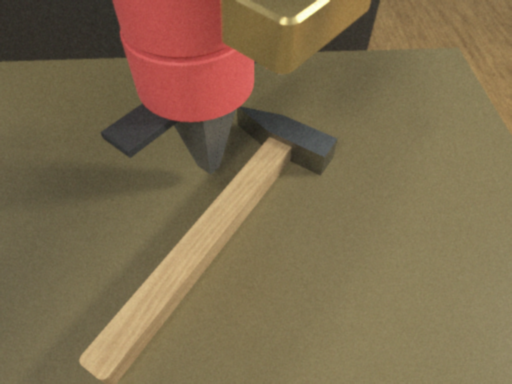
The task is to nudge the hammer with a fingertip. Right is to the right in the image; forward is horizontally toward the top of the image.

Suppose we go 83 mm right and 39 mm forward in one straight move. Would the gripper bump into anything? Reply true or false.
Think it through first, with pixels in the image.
Path of the gripper's tip: (208, 167) to (311, 131)
Height above the table: 14 mm to 14 mm
After 33 mm, a finger hits the hammer at (257, 151).
Answer: true
